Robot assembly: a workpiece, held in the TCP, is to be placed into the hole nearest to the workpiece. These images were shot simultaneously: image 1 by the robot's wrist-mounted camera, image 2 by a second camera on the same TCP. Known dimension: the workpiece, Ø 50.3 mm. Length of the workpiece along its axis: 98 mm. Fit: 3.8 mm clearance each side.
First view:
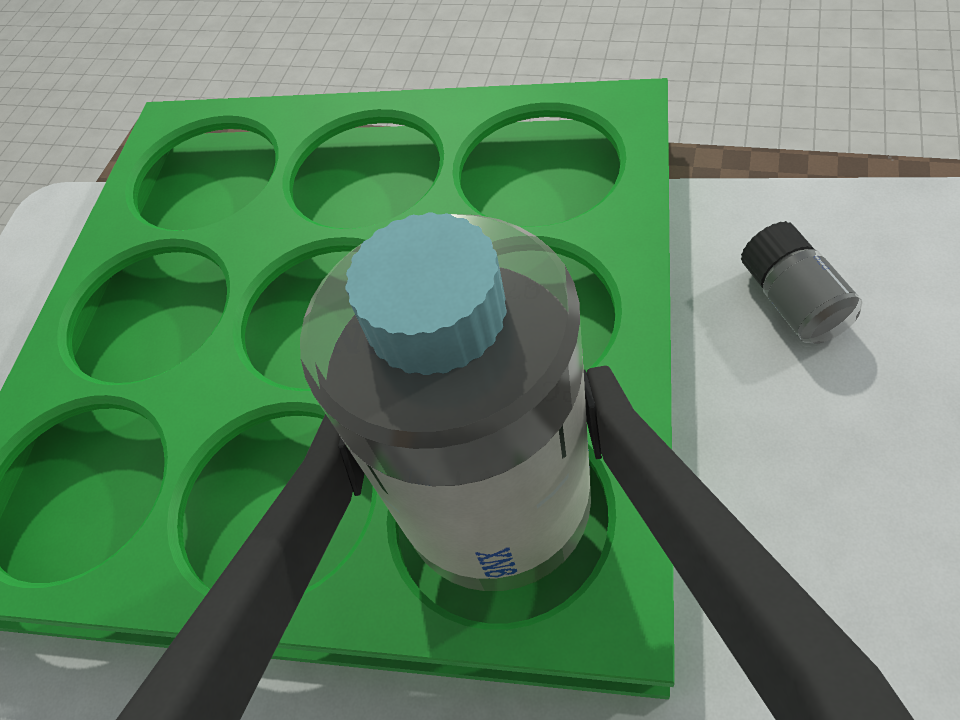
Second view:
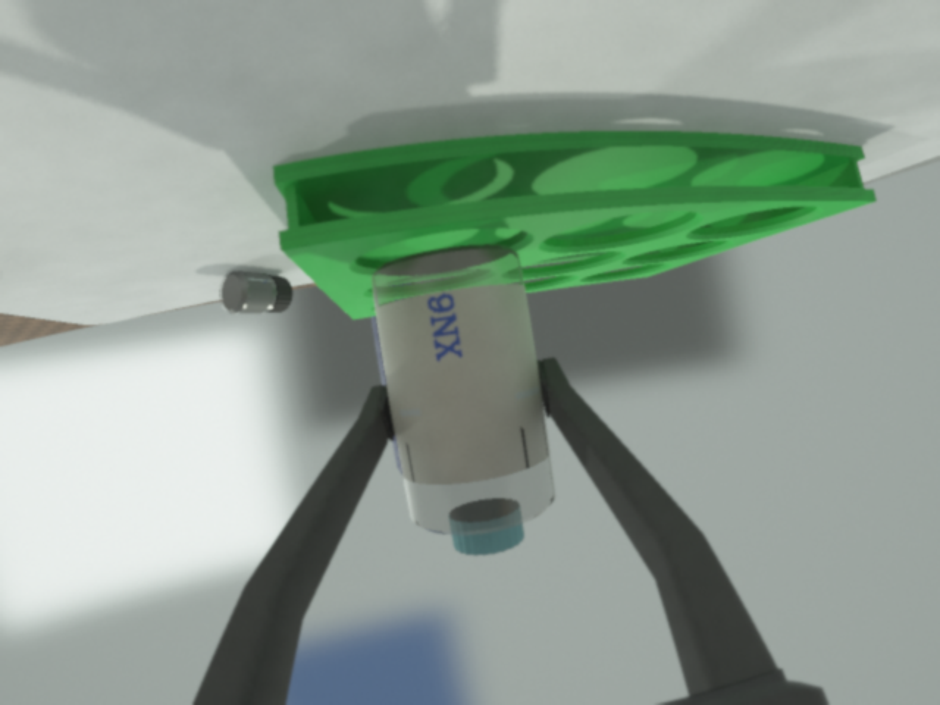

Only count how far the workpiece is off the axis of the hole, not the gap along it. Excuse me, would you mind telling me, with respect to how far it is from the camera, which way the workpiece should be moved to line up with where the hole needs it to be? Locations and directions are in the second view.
Nearer the camera

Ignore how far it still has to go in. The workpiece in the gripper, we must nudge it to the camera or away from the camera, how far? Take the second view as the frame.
To the camera, 2.6 mm.

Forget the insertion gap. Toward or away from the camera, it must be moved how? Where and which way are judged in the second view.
Toward the camera
